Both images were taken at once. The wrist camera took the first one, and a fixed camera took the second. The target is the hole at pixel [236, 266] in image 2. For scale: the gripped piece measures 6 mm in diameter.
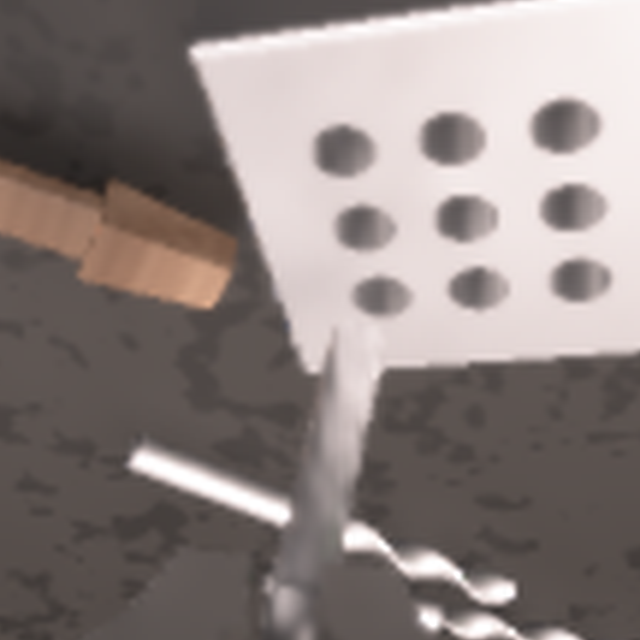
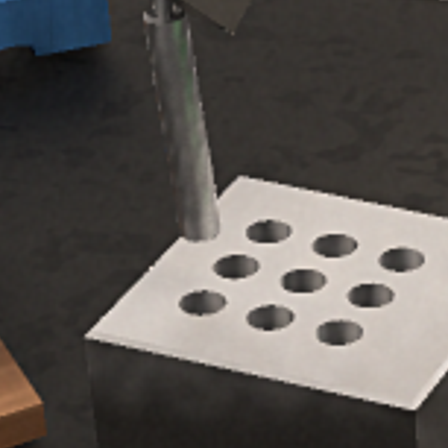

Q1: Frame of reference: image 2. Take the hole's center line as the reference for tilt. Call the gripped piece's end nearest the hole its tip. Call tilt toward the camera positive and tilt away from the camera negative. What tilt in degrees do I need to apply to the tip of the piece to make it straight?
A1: -4°
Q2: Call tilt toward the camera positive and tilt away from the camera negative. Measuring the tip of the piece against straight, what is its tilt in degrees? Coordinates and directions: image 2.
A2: +4°
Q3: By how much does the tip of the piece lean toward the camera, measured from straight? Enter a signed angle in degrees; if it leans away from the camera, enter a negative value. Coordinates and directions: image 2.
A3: 4°
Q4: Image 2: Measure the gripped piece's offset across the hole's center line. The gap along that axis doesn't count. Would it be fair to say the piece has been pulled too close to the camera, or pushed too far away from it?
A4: pulled
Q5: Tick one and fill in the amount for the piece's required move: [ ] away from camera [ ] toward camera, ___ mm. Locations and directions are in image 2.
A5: Away from camera, 5.5 mm
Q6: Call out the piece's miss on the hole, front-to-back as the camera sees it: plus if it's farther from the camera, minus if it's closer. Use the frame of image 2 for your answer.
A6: -5.5 mm
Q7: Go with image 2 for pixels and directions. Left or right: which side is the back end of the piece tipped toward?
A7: Left
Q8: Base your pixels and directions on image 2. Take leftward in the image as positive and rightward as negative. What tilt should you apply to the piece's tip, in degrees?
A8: 4°
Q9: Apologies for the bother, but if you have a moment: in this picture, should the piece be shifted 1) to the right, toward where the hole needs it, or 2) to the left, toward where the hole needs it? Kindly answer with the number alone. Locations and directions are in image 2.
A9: 1
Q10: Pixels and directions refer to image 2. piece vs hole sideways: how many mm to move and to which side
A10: 4.5 mm, right
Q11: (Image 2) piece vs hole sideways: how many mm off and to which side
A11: 4.5 mm, left
